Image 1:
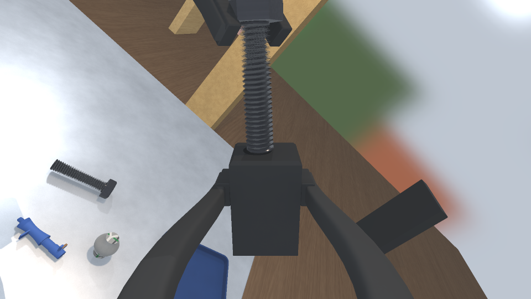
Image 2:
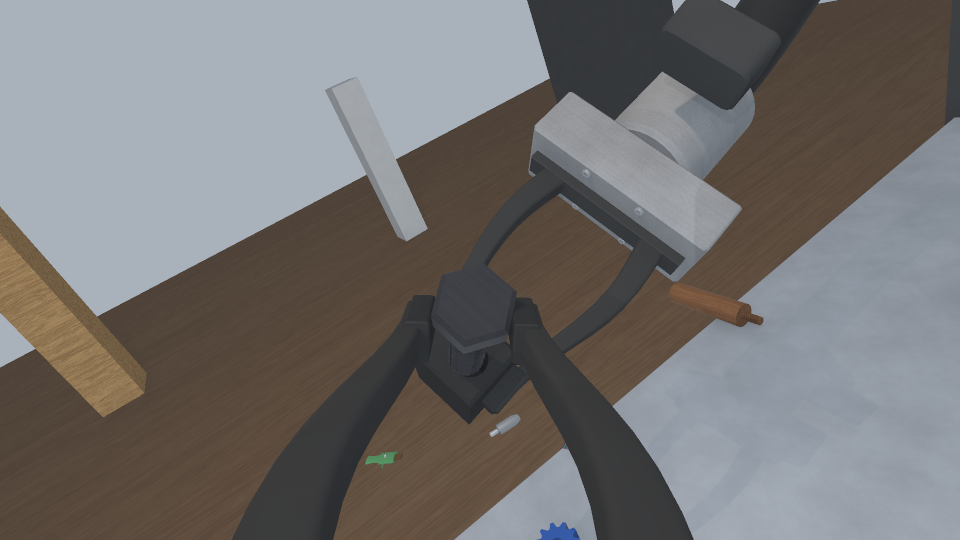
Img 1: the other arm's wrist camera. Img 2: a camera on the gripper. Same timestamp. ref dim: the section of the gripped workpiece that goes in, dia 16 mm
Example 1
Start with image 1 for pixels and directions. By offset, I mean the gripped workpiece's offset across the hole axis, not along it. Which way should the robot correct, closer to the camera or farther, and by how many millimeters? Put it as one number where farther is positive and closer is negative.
-1.2 mm

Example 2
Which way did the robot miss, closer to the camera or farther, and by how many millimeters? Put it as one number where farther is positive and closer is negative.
+1.2 mm

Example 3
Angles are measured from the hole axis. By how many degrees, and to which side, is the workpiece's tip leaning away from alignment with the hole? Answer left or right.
2 degrees, right

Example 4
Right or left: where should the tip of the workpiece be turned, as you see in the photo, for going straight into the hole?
left
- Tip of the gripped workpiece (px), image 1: [260, 148]
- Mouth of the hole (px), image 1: [257, 150]
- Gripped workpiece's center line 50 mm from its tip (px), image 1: [255, 57]
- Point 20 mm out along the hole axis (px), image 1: [257, 116]
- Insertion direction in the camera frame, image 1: [0.00, 0.94, 0.34]
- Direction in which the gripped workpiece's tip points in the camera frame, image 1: [0.04, 0.94, 0.34]
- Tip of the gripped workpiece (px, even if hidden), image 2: [465, 358]
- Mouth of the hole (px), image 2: [470, 359]
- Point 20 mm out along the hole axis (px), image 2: [470, 347]
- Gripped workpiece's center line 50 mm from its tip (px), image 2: [470, 327]
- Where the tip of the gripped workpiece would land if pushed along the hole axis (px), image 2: [465, 358]
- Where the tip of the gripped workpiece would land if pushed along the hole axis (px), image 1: [260, 149]
